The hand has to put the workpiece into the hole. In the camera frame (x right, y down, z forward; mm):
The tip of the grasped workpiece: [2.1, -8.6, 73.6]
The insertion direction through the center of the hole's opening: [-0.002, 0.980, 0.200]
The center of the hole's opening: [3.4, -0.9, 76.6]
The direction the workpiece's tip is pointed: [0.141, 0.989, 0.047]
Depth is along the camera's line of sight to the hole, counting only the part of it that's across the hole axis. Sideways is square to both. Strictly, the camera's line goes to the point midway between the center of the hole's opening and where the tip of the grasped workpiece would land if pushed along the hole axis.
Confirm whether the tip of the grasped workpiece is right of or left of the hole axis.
left
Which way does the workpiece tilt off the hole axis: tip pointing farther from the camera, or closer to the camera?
closer
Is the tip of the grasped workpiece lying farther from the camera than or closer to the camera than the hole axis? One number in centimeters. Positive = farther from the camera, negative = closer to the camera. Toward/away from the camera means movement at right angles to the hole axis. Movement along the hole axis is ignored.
-0.1
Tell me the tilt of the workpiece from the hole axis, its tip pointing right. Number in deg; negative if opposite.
+9
